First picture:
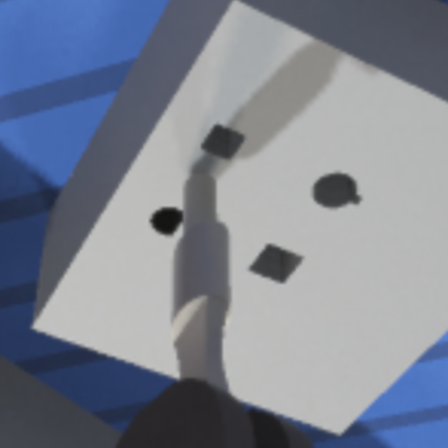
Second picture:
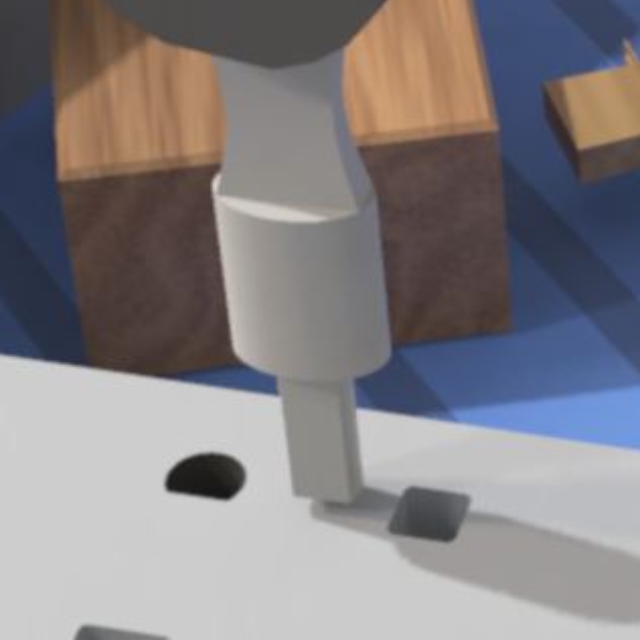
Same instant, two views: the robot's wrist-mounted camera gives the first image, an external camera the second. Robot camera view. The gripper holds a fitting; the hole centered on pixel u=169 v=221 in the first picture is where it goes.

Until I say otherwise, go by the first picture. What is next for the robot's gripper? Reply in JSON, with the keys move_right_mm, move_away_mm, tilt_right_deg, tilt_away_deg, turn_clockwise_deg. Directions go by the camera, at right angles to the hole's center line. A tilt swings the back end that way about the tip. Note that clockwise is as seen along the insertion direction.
{"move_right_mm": -4.1, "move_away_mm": 7.2, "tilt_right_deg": 0, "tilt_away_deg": 0, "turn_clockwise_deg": 2}
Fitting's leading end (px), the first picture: (201, 186)
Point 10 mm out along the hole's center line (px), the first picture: (167, 274)
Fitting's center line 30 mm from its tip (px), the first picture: (200, 364)
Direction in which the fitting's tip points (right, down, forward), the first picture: [0.01, -0.75, 0.67]
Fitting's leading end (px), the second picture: (327, 486)
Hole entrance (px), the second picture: (205, 479)
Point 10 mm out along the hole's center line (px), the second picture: (188, 360)
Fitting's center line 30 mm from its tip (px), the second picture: (284, 105)
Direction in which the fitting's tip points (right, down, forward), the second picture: [-0.01, 0.80, 0.61]
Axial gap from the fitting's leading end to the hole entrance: 1 mm
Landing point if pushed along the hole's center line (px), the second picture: (329, 503)
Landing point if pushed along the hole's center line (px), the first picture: (201, 179)
